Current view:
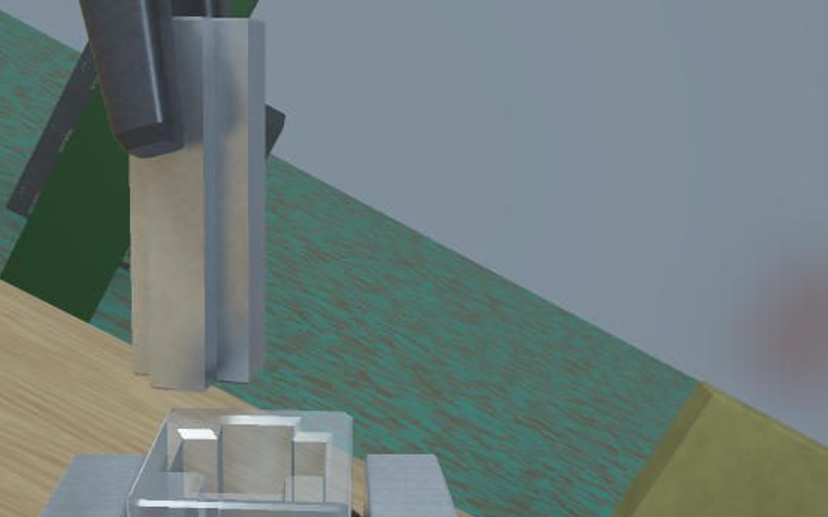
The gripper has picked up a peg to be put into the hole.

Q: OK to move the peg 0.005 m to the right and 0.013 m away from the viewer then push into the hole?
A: Not yet. That move goes the wrong way. Tilt the peg's tail end 4° toward the viewer, pivoting on its leading end. Twist it 10° anticlockwise, as seen from its tail end. Shift the peg 0.005 m to the right and 0.013 m toward the viewer. Then guide it straight in.
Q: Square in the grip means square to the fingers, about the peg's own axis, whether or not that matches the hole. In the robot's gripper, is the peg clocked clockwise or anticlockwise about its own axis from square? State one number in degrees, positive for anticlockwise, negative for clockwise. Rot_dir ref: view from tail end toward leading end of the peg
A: -2
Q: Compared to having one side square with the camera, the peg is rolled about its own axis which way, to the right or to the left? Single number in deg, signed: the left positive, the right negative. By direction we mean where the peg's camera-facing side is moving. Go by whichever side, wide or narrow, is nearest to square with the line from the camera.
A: 20
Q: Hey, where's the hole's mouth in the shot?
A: [249, 451]
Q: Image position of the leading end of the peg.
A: [199, 371]
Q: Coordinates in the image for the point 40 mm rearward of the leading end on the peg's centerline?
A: [197, 28]
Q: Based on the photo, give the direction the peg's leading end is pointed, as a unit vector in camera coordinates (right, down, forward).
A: [-0.01, 0.99, 0.11]
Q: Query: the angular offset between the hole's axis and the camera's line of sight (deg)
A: 63°
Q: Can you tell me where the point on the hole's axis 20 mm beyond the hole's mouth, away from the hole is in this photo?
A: [247, 268]
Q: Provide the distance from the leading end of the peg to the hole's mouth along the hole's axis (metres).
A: 0.004 m
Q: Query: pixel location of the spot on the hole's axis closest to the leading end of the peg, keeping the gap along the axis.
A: [249, 418]
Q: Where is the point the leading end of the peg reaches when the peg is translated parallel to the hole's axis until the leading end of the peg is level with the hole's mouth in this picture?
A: [200, 401]
